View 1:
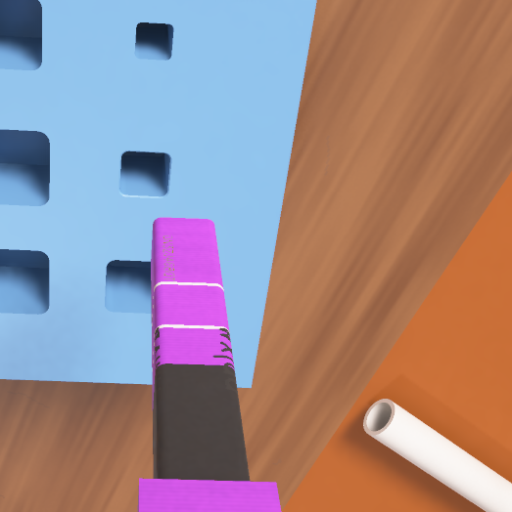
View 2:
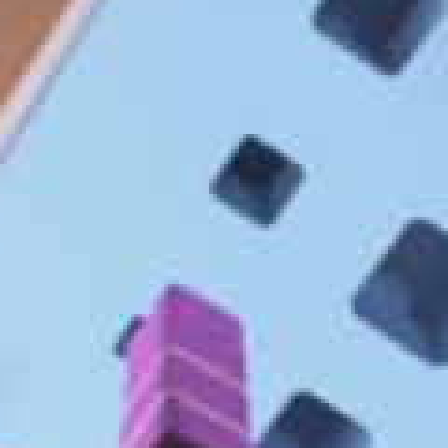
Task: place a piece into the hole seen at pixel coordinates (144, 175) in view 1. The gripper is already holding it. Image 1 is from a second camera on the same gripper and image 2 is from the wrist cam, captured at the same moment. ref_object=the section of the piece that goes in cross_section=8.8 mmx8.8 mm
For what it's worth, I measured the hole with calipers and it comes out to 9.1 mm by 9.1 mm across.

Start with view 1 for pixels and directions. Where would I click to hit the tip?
[182, 243]

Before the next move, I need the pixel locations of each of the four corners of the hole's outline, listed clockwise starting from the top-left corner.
[121, 151], [170, 154], [167, 197], [119, 195]

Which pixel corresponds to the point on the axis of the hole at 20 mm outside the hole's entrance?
[146, 229]

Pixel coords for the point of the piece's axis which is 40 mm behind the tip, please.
[195, 434]

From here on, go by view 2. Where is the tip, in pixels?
[185, 334]

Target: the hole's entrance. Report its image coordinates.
[258, 181]

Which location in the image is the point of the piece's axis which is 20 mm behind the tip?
[184, 421]

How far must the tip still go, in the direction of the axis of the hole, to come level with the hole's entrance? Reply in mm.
39.0 mm

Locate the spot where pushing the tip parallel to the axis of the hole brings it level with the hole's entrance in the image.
[188, 221]

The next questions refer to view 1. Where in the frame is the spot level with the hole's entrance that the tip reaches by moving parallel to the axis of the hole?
[170, 132]

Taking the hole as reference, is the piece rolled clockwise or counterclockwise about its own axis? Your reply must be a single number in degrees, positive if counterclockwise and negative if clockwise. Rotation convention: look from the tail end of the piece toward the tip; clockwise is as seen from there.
+1.3

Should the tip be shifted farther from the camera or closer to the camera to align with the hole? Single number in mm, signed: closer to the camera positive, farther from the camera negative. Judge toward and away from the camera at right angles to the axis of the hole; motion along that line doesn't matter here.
-8.2

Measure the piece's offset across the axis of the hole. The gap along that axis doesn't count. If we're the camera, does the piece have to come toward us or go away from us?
away from us

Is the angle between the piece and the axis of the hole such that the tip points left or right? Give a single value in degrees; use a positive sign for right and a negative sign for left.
+0.9

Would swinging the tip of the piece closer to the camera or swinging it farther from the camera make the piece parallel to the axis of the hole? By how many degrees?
Closer, 1.0°

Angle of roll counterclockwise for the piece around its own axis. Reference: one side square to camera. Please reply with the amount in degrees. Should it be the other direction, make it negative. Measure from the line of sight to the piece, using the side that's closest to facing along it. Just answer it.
-7.1
